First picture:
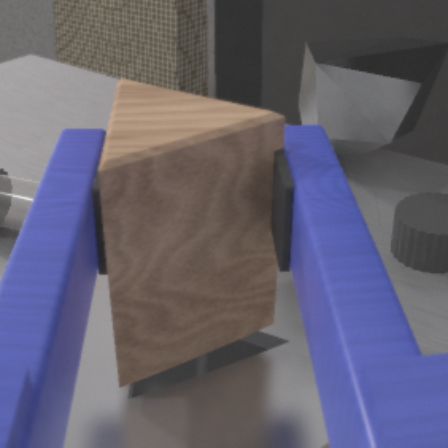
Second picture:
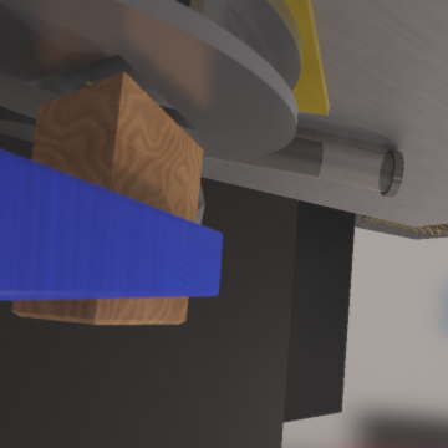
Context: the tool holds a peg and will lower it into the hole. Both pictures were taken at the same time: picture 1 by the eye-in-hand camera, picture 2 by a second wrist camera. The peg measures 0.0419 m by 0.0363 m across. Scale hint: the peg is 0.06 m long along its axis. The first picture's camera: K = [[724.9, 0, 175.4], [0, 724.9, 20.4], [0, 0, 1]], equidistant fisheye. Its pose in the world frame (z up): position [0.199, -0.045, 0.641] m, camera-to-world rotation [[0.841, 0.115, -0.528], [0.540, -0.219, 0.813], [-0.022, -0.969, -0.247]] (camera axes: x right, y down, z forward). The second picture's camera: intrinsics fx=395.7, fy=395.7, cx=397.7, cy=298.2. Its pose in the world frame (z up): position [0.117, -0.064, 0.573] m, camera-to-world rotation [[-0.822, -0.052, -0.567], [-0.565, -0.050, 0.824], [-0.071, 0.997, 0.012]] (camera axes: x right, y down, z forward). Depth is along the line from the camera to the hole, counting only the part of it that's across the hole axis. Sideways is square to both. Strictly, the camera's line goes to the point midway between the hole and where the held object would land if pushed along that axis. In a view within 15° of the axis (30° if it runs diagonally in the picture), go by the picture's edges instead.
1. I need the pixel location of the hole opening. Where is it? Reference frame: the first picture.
(188, 341)

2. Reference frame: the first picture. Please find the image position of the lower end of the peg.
(175, 330)

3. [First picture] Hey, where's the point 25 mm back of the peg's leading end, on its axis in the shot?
(172, 250)

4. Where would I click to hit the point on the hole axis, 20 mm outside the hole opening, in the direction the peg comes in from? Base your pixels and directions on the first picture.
(187, 277)

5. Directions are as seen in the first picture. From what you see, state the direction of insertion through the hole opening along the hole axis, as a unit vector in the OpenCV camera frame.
[0.02, 0.97, 0.25]

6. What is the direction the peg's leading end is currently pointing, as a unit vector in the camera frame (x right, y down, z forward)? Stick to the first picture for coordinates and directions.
[0.02, 0.95, 0.32]

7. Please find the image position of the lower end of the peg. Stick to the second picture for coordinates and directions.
(127, 110)

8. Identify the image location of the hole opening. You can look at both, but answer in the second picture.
(118, 94)

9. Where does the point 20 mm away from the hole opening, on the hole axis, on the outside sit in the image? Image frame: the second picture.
(114, 165)

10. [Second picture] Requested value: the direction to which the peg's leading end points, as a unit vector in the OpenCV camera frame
[0.07, -1.00, 0.07]

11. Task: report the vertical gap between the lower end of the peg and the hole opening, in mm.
4.5 mm

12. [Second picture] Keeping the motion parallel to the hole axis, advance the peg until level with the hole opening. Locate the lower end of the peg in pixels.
(128, 94)

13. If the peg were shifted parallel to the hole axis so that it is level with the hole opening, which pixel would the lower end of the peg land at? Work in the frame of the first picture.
(175, 343)

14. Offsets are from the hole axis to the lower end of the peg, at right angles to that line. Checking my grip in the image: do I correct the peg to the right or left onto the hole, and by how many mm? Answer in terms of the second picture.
Left, 2.3 mm

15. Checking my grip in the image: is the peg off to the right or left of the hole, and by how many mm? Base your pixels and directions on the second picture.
Right, 2.3 mm

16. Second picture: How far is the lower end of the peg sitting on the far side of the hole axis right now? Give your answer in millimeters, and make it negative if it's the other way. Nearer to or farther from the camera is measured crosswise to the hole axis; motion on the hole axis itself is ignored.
-2.4

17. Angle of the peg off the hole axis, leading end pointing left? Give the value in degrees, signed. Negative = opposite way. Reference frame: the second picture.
-2

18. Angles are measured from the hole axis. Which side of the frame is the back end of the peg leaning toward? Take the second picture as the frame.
Left

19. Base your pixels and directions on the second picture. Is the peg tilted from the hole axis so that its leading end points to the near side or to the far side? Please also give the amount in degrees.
far side, 4°

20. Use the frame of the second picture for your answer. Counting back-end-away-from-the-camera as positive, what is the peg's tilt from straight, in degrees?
-4 degrees

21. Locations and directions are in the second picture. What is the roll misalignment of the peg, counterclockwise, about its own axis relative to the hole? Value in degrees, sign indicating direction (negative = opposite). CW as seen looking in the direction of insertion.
3

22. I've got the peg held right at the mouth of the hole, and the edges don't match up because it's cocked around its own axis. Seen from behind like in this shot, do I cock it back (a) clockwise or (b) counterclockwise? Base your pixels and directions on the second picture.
a
